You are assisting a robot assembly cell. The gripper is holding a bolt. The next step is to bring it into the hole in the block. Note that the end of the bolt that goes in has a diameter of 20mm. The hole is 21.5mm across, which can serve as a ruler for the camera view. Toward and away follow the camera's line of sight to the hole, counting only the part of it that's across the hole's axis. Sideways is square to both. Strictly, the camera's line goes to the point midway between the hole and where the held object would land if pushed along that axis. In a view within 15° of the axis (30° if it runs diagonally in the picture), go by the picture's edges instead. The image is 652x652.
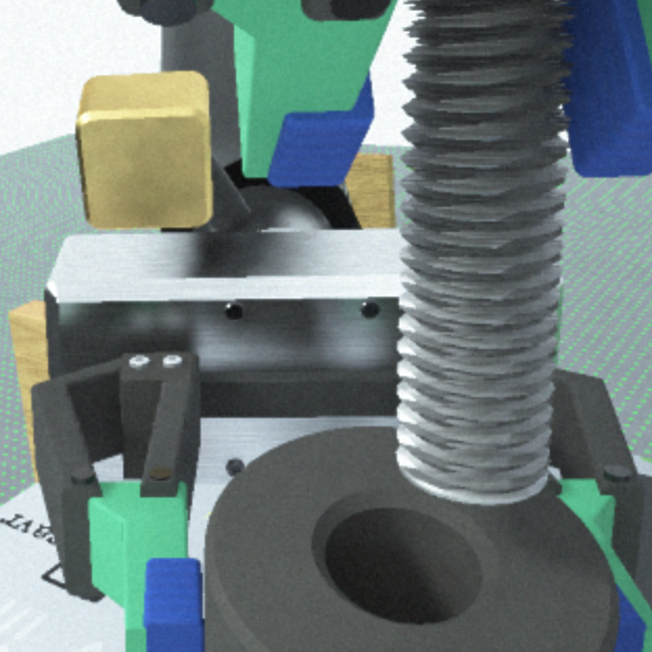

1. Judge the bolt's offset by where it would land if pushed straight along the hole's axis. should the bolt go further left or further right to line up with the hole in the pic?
further left

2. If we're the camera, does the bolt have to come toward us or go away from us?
toward us

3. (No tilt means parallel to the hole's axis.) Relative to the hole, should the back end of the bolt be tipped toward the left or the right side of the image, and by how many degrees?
Toward the right side, 5 degrees

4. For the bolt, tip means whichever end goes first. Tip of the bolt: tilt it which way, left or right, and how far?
5° to the left

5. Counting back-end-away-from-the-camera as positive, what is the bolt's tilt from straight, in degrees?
11 degrees

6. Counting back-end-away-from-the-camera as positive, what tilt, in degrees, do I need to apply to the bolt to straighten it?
-11 degrees

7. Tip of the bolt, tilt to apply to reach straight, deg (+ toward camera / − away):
-11°
